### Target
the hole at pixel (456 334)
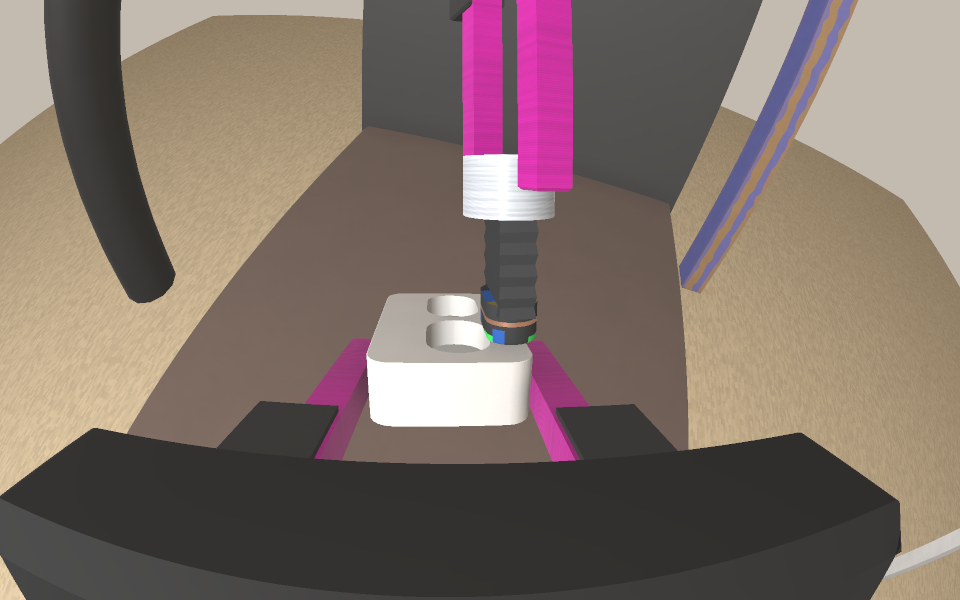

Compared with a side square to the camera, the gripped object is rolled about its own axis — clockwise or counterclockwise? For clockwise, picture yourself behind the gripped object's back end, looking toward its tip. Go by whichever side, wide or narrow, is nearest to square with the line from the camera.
Counterclockwise

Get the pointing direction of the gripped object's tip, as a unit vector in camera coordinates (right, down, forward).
[0.00, 0.96, 0.29]

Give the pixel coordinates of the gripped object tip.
(507, 329)

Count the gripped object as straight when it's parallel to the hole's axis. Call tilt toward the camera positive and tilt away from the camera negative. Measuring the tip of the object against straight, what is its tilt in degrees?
-2°

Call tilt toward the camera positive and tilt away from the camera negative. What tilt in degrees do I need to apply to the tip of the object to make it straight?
+2°

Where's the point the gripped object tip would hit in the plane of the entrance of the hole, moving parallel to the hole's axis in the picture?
(506, 334)

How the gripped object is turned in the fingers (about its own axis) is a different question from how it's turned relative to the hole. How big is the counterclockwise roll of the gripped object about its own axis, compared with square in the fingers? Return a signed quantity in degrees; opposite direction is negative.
-15

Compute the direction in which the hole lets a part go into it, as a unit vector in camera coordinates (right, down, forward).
[-0.03, 0.97, 0.25]

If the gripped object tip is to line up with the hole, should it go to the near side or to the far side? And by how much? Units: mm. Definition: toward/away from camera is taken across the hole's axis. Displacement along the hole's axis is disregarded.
2 mm to the near side

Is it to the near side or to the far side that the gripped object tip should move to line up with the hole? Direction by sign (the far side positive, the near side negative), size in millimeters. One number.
-2

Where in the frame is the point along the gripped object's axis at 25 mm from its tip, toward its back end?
(508, 256)

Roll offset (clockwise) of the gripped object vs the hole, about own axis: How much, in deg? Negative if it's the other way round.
-1

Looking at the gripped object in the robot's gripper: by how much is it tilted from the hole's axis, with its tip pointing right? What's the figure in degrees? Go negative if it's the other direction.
2

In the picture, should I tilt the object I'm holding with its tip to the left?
Yes
